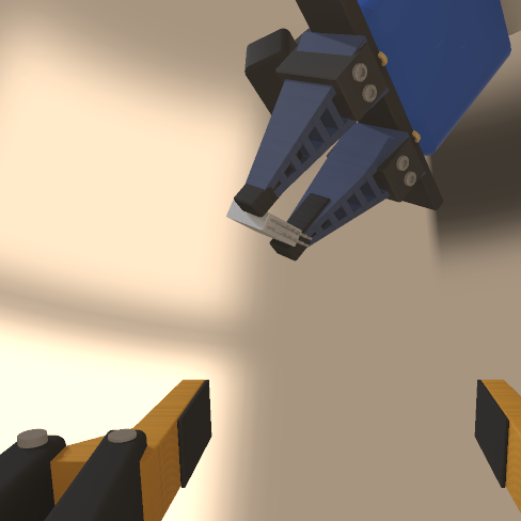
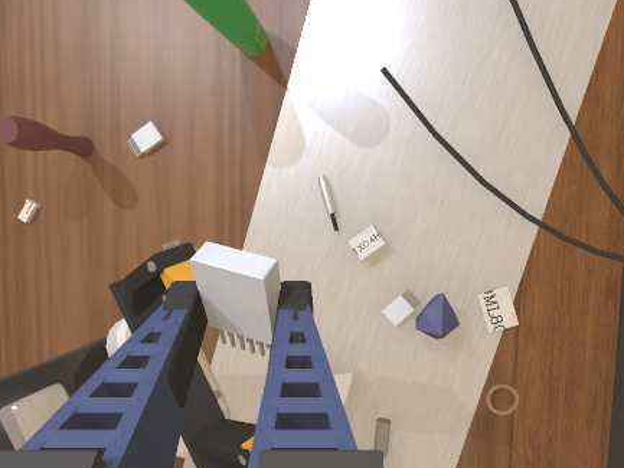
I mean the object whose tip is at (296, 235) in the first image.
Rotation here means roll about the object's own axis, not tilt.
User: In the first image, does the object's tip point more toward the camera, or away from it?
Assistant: toward
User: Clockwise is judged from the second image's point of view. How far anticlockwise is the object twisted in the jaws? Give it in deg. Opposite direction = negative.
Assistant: -20
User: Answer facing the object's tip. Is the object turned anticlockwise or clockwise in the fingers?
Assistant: anticlockwise
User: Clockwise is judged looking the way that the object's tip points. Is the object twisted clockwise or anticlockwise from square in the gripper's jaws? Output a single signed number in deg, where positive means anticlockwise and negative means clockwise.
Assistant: -20
